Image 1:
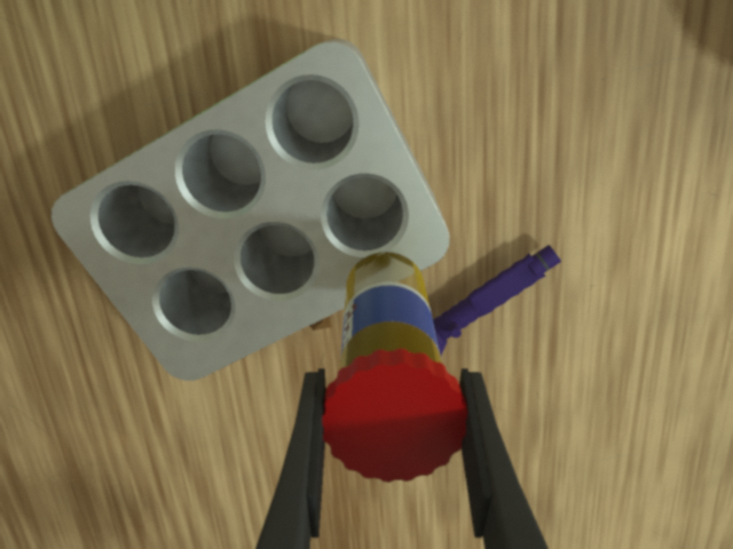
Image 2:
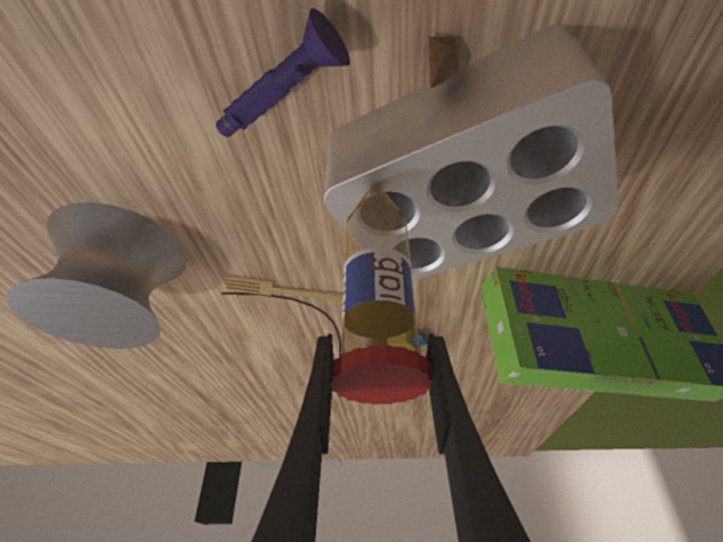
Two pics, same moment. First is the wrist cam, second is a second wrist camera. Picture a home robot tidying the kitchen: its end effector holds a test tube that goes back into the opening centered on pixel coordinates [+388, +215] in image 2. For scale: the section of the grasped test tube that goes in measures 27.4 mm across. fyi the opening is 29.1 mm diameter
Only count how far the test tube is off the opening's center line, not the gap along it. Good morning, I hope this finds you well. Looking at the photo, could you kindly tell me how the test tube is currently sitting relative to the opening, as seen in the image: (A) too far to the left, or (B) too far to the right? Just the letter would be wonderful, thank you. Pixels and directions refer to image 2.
A
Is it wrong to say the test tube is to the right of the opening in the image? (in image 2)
Yes
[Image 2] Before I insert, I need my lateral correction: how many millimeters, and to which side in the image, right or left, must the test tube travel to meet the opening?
5.9 mm, right
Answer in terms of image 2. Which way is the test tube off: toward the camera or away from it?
Toward the camera, 18.2 mm.
